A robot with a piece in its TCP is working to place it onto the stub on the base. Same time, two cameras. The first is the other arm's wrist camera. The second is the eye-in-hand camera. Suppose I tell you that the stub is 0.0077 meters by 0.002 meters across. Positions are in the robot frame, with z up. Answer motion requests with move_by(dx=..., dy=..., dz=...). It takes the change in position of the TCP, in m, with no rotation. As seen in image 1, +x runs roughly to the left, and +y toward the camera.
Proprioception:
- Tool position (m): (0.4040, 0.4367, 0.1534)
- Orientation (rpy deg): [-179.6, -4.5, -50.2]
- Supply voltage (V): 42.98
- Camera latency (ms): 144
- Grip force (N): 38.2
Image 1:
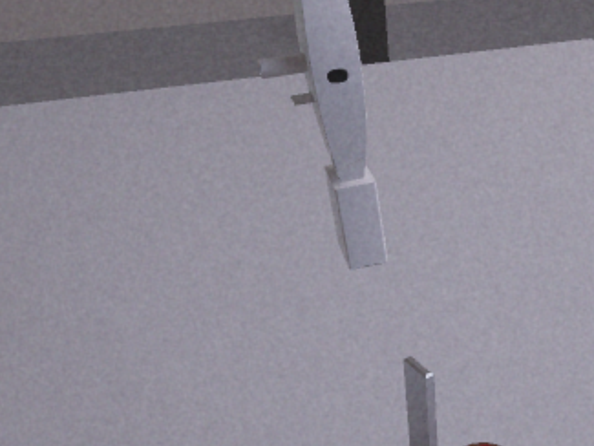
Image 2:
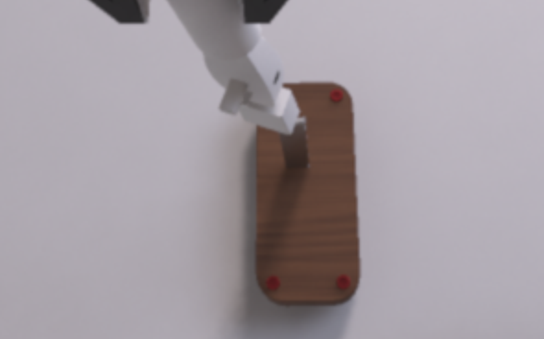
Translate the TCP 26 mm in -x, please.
move_by(dx=-0.0260, dy=0.0000, dz=0.0000)

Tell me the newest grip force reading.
38.2 N

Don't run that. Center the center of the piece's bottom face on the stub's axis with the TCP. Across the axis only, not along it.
move_by(dx=-0.0082, dy=-0.0023, dz=0.0000)
